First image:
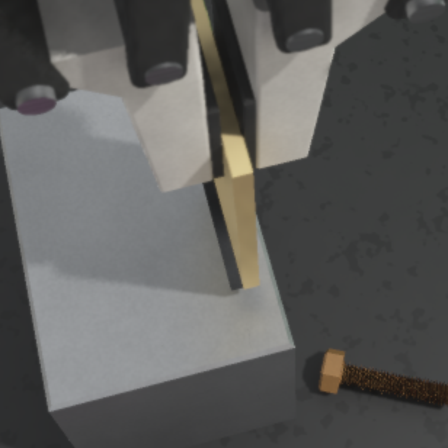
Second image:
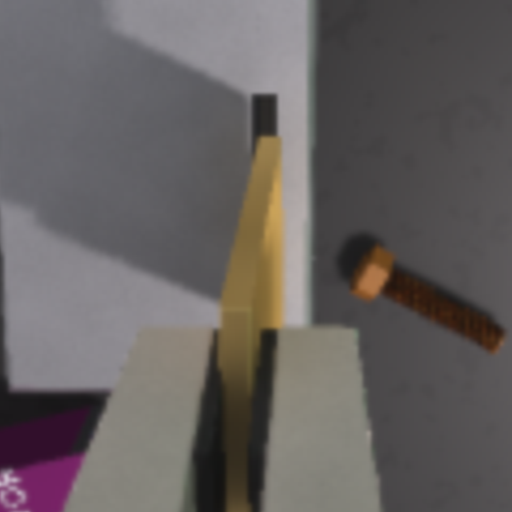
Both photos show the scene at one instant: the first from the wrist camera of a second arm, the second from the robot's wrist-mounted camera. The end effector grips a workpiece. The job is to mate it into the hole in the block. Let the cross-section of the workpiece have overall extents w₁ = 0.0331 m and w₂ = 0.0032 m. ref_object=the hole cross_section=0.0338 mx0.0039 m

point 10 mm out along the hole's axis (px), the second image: [260, 217]
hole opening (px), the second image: [263, 202]

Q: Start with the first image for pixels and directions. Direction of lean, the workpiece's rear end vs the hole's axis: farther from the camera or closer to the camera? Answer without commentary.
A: closer
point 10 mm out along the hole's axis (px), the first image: [217, 195]
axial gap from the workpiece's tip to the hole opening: 9.5 mm
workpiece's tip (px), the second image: [272, 242]

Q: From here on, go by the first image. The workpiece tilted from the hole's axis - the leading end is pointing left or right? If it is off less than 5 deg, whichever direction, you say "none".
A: none

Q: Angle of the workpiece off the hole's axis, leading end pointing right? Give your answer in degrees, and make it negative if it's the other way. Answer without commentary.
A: 0
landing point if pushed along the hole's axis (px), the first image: [233, 231]

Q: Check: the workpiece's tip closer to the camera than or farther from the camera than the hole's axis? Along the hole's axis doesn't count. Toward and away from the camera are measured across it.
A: closer

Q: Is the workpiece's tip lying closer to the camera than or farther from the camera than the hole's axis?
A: closer
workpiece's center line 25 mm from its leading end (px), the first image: [225, 166]
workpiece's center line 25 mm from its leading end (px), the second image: [261, 310]
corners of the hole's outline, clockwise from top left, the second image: [250, 94], [276, 94], [276, 307], [251, 307]
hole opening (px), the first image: [220, 216]
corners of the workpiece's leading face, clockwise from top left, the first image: [203, 140], [218, 137], [259, 285], [243, 289]
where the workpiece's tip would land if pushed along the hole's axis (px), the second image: [274, 228]
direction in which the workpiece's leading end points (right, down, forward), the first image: [0.01, 0.35, 0.93]
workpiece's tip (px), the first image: [230, 211]

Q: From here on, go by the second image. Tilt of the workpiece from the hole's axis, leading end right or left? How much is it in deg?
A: 1 deg right

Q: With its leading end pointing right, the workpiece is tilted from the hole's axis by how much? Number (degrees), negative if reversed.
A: 1
